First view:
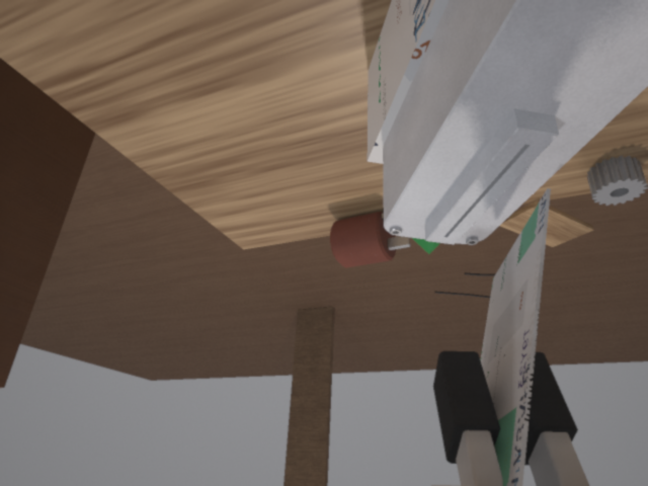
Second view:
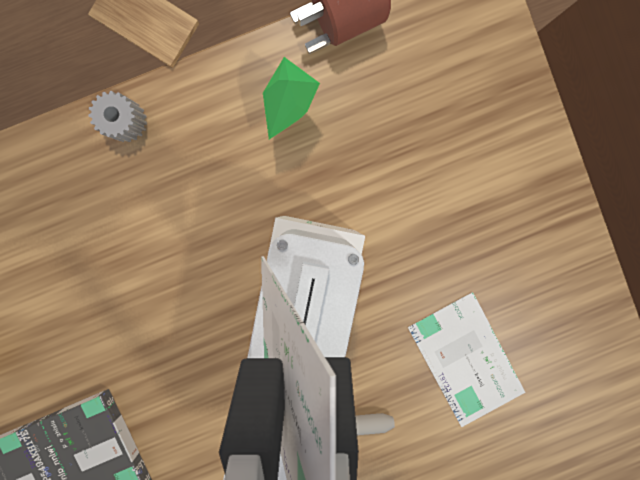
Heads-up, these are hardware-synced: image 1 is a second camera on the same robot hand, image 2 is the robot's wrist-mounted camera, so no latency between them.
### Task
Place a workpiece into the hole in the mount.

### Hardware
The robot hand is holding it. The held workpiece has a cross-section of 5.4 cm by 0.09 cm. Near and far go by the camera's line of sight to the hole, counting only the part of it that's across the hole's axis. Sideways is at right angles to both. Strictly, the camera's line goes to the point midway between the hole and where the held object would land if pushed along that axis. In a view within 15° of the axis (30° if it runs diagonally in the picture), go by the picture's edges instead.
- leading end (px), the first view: [517, 240]
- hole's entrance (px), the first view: [479, 198]
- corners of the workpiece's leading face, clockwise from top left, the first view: [545, 190], [548, 191], [496, 277], [494, 276]
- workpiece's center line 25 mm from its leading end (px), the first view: [508, 306]
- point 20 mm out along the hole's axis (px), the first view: [487, 254]
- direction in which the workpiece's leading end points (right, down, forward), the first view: [0.32, -0.81, 0.50]
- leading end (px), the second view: [264, 322]
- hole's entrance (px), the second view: [301, 340]
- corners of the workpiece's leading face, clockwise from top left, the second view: [261, 259], [263, 259], [266, 381], [264, 382]
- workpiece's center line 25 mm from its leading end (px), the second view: [274, 352]
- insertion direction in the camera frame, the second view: [-0.03, -0.04, 1.00]
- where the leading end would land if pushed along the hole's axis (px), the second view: [267, 315]
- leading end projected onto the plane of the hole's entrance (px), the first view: [513, 217]
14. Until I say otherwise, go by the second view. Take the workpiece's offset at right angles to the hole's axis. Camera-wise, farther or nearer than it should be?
Nearer
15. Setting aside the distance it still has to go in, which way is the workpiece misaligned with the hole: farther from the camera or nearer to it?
Nearer
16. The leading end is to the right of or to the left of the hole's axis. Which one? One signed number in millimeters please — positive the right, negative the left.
-16.6
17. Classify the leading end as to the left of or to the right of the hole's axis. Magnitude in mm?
16.6 mm left
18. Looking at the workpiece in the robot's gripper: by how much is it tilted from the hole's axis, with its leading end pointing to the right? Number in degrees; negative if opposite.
-16.3
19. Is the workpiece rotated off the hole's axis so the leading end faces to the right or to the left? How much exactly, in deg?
16.3° left
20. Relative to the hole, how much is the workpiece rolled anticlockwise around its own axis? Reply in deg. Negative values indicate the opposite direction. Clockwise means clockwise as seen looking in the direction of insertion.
+12.6
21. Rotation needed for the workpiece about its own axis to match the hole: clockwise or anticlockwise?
clockwise
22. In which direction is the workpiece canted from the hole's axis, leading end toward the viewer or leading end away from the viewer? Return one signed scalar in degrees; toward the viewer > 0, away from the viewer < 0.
+0.8
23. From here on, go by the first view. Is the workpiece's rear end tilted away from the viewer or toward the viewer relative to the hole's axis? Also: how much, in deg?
10.2° toward
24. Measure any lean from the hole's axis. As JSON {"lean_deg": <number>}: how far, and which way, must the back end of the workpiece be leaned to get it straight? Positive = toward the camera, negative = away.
{"lean_deg": -10.2}
